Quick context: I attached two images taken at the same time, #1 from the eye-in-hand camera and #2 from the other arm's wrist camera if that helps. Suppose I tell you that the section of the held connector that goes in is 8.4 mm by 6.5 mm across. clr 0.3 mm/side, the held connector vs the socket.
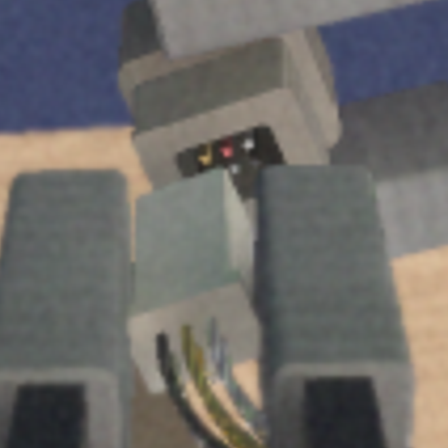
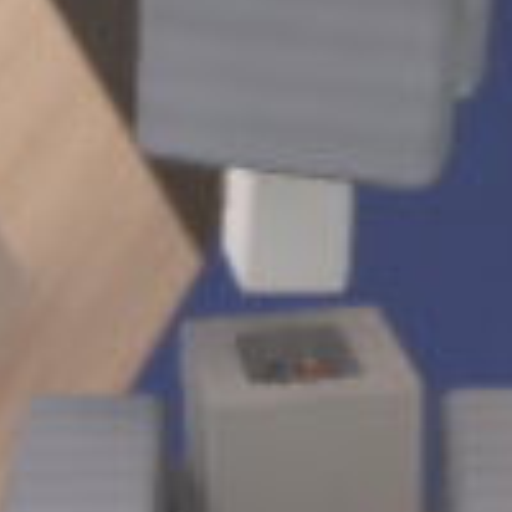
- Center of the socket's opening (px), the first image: (234, 169)
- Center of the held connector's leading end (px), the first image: (192, 210)
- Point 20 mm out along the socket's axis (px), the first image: (242, 314)
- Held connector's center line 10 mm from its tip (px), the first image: (193, 273)
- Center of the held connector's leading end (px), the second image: (283, 269)
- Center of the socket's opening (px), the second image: (295, 353)
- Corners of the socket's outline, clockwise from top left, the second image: (229, 333), (339, 323), (366, 375), (249, 386)
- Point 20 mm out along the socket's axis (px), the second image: (286, 34)
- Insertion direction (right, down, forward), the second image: [0.02, 0.94, 0.35]
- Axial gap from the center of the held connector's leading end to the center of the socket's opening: 0.0042 m
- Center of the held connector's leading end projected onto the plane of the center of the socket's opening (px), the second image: (285, 331)
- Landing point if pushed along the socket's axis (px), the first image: (191, 183)
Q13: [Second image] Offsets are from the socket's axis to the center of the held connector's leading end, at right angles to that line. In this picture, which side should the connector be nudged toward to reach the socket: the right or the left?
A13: It should be nudged toward the right.
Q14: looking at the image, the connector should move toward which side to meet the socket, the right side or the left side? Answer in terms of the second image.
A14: the right side
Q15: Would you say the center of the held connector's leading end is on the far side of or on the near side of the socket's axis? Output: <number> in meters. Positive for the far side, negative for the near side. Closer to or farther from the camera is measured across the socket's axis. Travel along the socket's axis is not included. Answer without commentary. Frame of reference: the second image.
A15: +0.0039
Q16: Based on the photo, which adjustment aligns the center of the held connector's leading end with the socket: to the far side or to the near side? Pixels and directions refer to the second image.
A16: Near side
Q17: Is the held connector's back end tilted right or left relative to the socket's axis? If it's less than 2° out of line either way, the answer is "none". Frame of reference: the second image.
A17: Right
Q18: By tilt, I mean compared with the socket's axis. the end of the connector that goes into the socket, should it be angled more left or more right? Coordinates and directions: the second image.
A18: right
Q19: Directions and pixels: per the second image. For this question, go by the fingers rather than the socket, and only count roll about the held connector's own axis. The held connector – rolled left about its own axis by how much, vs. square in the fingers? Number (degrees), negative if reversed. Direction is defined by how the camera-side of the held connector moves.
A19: -21
